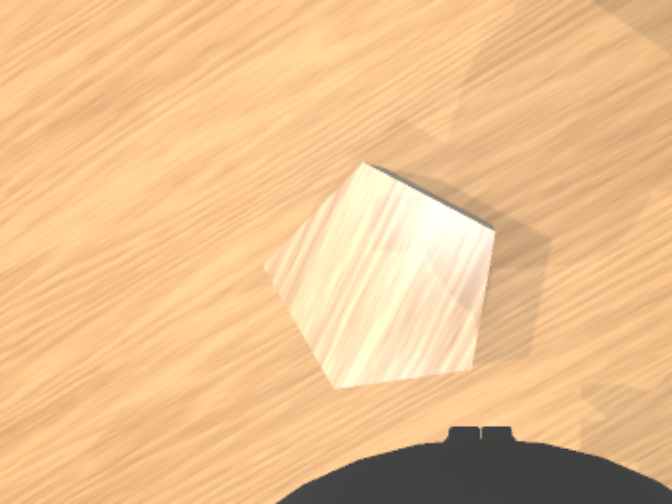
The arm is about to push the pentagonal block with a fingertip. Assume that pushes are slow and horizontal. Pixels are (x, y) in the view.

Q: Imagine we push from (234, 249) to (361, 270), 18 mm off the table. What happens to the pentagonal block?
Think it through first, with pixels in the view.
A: In the view, it goes mostly right.
The center of mass is at (394, 276).
The push's line passes through the center of mass.
Pushing right, through the center of mass, slides it with almost no turn.
Answer: It slides along with almost no turn.
